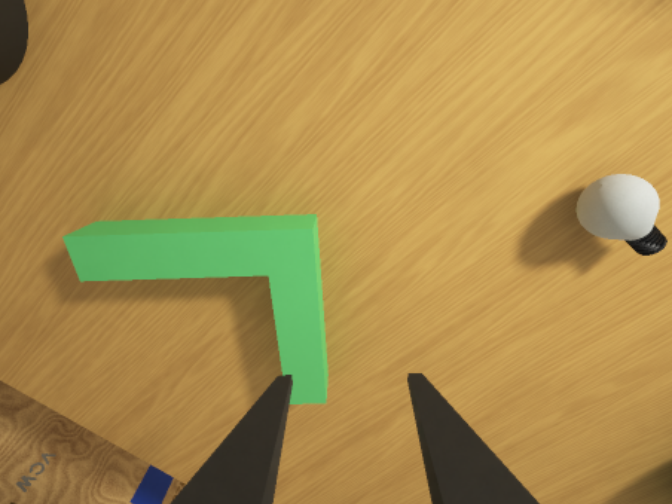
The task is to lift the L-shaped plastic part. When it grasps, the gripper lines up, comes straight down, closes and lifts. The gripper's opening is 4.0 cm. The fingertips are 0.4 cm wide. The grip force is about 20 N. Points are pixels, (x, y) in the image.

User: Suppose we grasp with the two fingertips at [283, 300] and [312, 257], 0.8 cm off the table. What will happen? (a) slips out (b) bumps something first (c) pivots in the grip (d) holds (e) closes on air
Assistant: b
